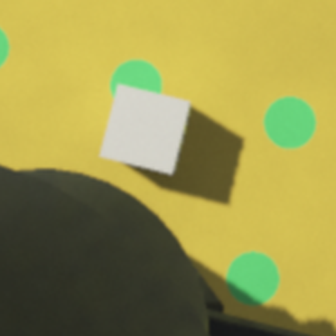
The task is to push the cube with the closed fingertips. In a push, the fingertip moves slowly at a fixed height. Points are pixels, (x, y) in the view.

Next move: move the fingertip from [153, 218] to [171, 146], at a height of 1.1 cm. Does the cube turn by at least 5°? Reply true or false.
true
